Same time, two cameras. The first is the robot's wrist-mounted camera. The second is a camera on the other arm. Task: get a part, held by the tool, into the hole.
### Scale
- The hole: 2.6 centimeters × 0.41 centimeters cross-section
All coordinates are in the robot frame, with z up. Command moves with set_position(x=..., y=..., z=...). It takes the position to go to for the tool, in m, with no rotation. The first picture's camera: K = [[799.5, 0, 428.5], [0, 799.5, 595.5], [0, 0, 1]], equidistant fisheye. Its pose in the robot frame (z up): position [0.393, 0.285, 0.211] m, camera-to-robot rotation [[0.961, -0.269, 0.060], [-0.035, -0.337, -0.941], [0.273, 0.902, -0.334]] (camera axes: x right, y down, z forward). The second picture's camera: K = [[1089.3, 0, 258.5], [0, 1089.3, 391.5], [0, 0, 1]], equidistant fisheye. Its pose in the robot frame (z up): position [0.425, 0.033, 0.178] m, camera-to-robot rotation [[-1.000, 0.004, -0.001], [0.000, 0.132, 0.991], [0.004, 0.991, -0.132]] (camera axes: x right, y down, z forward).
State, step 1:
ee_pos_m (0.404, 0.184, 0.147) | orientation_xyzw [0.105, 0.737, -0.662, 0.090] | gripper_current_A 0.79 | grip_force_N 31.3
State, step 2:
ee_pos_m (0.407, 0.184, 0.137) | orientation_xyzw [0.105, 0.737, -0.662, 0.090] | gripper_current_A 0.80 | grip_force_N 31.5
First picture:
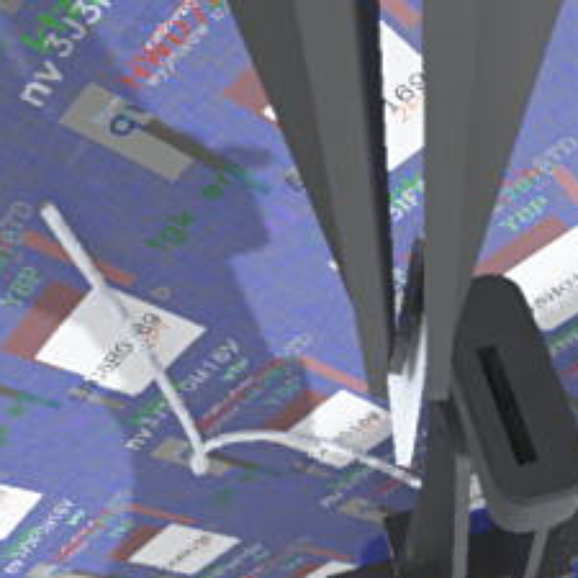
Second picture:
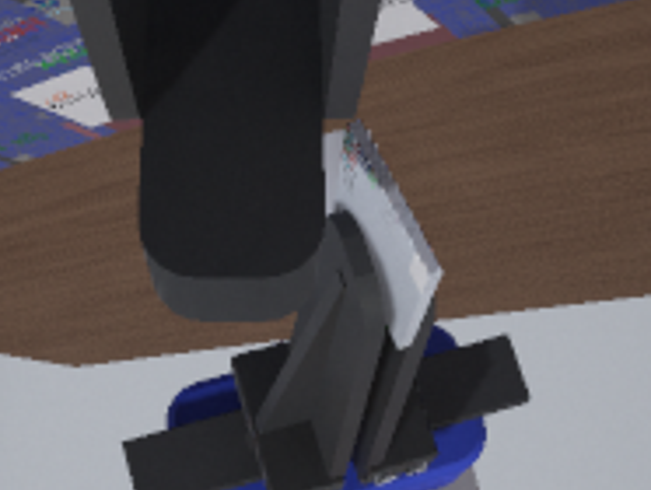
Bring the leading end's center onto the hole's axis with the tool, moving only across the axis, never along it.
set_position(x=0.425, y=0.184, z=0.137)

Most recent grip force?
31.5 N

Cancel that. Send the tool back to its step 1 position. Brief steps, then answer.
Now at (0.407, 0.184, 0.137)
Move by (-0.003, 0.000, 0.010)
x: 0.407 - 0.003 = 0.404
y: 0.184 + 0.000 = 0.184
z: 0.137 + 0.010 = 0.147
So: set_position(x=0.404, y=0.184, z=0.147)
